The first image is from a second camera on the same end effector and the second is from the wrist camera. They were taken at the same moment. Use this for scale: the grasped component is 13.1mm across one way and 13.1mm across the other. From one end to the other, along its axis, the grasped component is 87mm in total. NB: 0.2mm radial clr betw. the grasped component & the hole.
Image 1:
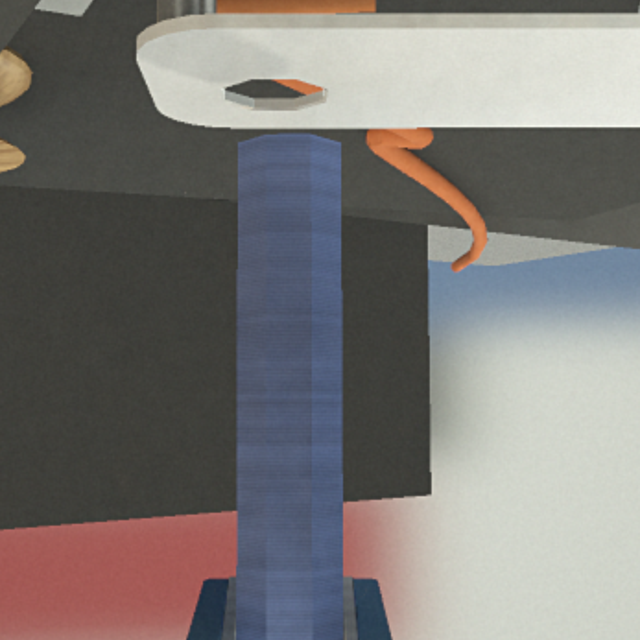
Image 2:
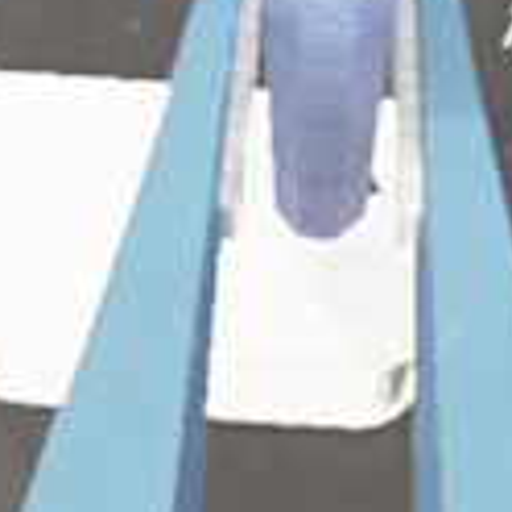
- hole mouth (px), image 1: [274, 96]
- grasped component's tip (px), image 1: [289, 148]
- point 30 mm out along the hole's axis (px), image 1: [275, 321]
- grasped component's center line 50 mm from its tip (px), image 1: [290, 537]
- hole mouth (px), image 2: [335, 197]
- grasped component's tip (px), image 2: [320, 195]
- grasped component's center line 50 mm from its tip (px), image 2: [327, 41]
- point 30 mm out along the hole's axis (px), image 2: [339, 113]
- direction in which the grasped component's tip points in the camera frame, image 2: [-0.07, 0.41, 0.91]
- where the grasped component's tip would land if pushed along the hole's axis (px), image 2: [320, 214]
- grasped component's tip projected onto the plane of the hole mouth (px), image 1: [289, 90]
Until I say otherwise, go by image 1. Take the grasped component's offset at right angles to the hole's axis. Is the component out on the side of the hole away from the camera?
No
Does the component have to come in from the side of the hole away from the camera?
No
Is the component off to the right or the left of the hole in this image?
The right
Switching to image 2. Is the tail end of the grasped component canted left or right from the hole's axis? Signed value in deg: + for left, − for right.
0
